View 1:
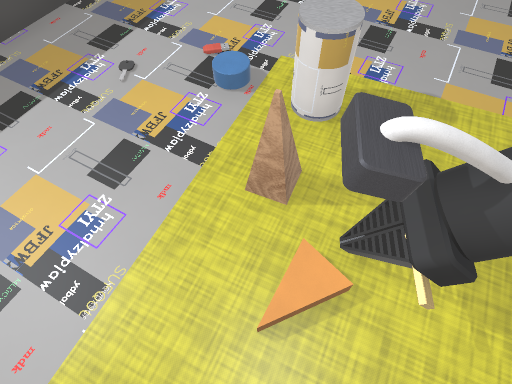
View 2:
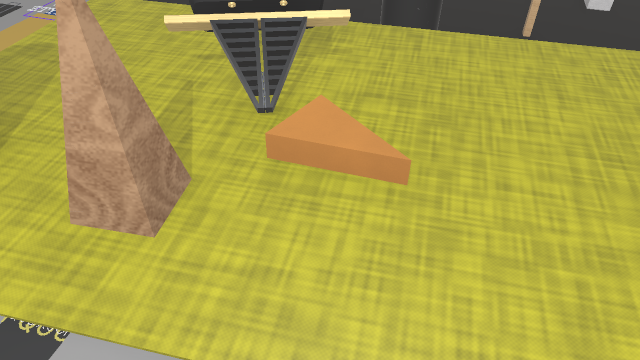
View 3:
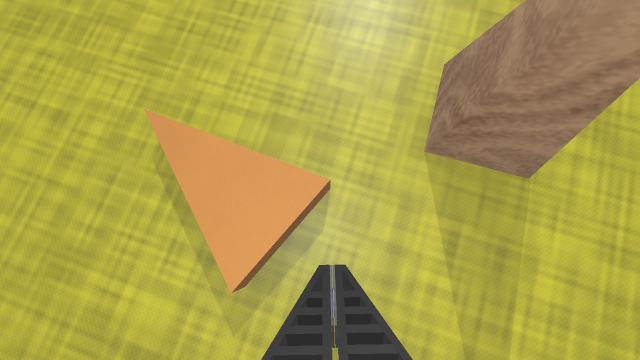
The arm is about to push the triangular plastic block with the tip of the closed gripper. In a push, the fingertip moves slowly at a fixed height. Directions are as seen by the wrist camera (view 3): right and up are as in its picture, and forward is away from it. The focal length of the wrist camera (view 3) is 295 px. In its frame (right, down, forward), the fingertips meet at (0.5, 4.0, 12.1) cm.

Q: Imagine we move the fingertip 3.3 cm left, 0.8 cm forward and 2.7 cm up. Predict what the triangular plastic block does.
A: It slides along with almost no turn.

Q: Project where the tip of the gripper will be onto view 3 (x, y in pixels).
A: (255, 208)

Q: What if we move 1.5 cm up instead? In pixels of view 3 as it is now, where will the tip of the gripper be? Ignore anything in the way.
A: (332, 240)

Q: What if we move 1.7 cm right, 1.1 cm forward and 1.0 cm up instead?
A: (368, 247)

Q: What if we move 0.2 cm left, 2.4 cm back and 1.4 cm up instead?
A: (328, 258)

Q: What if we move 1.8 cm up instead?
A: (332, 231)
